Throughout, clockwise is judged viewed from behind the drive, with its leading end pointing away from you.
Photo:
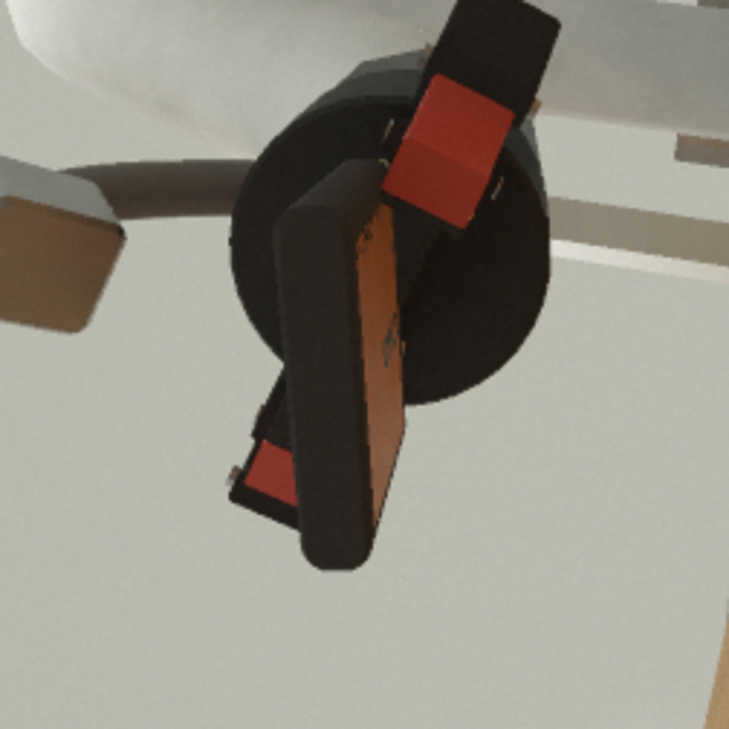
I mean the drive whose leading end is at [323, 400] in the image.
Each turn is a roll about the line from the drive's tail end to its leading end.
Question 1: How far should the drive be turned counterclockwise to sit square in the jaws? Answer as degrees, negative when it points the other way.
28
